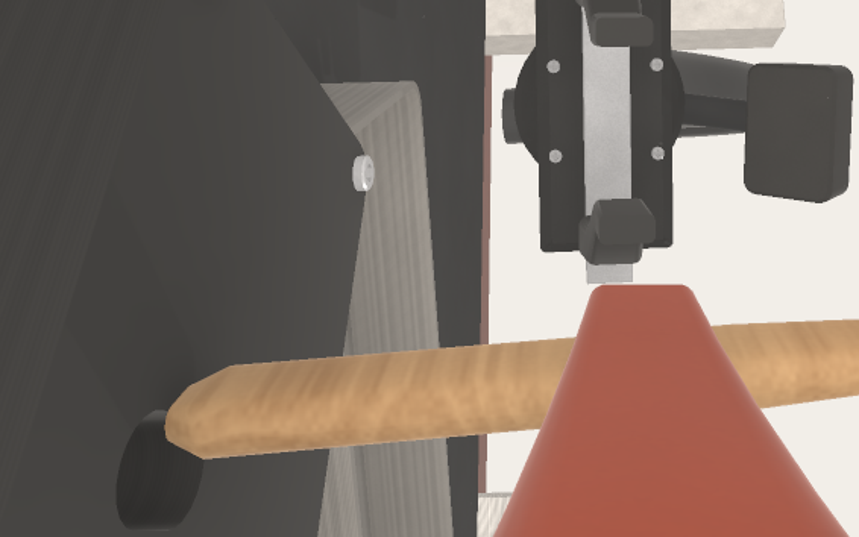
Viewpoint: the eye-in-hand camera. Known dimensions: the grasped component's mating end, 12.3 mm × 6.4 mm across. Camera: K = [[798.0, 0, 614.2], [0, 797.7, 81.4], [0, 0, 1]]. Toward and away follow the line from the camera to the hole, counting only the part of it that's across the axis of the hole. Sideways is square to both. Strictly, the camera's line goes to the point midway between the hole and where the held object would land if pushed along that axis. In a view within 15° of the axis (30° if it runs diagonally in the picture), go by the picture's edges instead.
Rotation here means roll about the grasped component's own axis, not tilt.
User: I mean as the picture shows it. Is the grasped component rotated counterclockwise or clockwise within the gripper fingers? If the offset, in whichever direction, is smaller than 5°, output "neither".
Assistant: neither
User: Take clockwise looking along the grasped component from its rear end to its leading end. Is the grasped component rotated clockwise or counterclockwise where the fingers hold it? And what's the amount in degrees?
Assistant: 0°
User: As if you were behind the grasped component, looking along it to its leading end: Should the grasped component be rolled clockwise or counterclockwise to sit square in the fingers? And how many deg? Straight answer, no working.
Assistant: 0°
